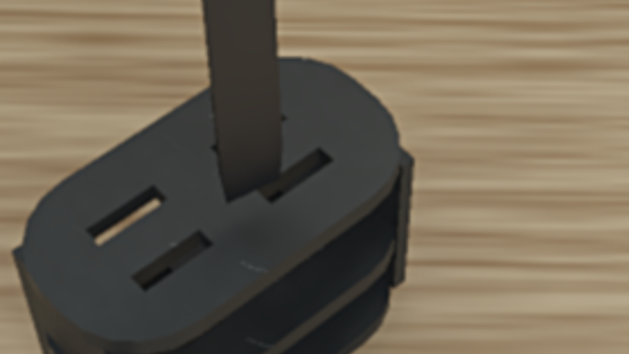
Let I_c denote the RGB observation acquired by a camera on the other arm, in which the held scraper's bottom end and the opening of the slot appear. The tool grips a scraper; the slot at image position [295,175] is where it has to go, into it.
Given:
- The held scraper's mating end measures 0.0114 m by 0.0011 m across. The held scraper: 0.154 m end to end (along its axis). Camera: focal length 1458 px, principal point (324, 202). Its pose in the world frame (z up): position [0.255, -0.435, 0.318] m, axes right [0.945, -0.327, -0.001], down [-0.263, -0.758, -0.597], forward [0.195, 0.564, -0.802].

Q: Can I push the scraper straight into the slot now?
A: Not yet. Swing the scraper's upper end 2° nearer to the camera, pivoting on its tip. Roll it 10° anticlockwise, as seen from its upper end. Shift the scraper 7.2 mm to the right and 6.2 mm further from the camera. Then push it straight in.
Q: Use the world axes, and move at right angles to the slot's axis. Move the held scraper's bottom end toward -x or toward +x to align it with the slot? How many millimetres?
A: 8.6 mm +x
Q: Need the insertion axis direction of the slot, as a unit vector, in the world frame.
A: [0.00, 0.00, -1.00]
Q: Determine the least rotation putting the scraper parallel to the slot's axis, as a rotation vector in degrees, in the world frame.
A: [2, 0, 0]
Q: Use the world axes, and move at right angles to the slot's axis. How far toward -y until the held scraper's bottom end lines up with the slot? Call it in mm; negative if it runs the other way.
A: -4.0
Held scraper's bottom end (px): (253, 190)
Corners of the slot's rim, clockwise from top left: (255, 190), (319, 146), (334, 160), (271, 204)
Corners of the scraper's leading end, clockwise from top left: (225, 202), (278, 176), (280, 178), (227, 204)
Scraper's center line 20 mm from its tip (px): (247, 108)
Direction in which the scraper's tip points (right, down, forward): [0.01, 0.63, 0.78]
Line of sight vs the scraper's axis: 40°
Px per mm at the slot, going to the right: 5.9
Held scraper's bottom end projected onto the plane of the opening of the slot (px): (254, 206)
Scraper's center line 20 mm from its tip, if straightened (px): (248, 112)
